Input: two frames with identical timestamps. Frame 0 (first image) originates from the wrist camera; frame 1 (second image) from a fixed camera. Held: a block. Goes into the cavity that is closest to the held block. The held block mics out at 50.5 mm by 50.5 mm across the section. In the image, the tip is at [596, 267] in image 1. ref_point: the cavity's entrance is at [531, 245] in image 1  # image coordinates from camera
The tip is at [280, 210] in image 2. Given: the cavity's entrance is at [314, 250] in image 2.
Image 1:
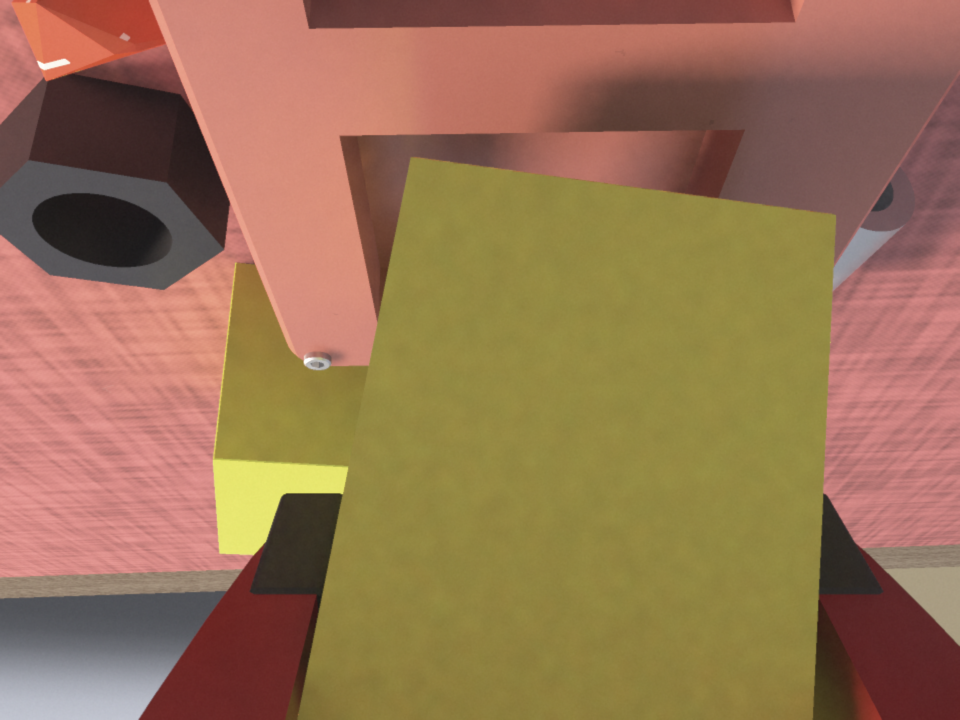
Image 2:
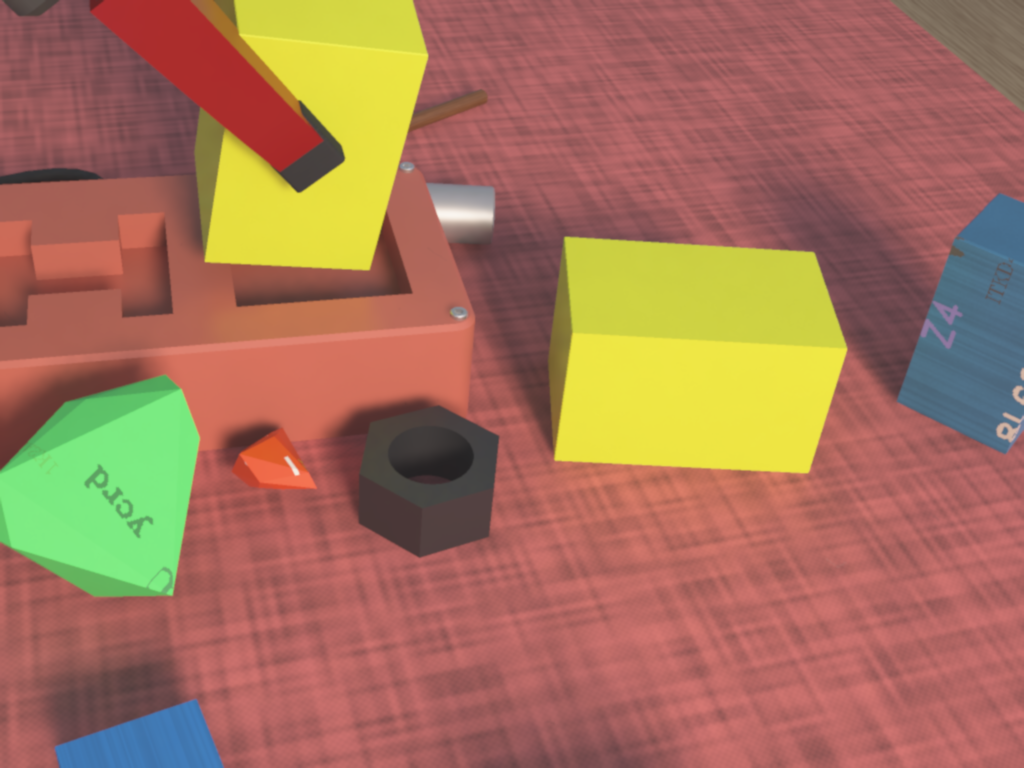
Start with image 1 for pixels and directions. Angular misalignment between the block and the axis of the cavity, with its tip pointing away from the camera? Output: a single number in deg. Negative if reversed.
-8
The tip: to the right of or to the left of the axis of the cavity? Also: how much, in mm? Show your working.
Tip at [596, 267], cavity at [531, 245]
Gap along the axis ≈ 10.4 mm
Pushed straight in, it lands at [591, 208]
Its miss has a component of 62.2 px to the right
Scale that way ≈ 6.52 px/mm
Offset = 62.2 / 6.52 = 9.5 mm
Answer: 9.5 mm right
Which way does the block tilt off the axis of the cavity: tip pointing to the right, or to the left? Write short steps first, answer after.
Tip at [596, 267]
50 mm back along its center line: [551, 623]
If it were straight, that would be at [628, 621]
The difference has a component of 77.5 px to the left
At about 8.07 px/mm, that's 77.5 / 8.07 = 9.6 mm
Its rear end leans asin(9.6 / 50) = 11° that way, so its tip points to the right
Answer: right
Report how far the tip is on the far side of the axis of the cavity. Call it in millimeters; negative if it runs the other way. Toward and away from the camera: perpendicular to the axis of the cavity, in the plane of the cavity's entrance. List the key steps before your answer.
Image 1: tip at [596, 267], cavity at [531, 245]
Image 2: tip at [280, 210], cavity at [314, 250]
Let g be the gap along the axis, d the offset away from image 1's camera, and s the offset to the right in image 1
s ≈ 9.5 mm
In image 1 it looks 3.8 mm out along the axis: 0.84 g + 0.55 d - 0.02 s = 3.8
In image 2 it looks -10.6 mm across the axis (right is positive): 0.97 d - 0.24 s = -10.6
Solving: g = 10.4 mm, d = -8.6 mm
Answer: -8.6
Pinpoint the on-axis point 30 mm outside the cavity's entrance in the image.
[541, 419]
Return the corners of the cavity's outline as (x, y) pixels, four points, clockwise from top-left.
[339, 135], [745, 129], [669, 323], [378, 328]
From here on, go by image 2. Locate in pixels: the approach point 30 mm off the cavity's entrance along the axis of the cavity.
[313, 169]
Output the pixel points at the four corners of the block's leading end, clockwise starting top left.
[194, 152], [347, 164], [369, 270], [204, 262]
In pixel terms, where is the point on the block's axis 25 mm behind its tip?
[292, 149]
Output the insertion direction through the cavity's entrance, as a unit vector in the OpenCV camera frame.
[-0.08, 0.77, 0.64]
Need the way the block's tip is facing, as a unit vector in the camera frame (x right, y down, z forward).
[-0.27, 0.65, 0.71]
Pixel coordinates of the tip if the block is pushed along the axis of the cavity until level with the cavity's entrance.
[281, 238]
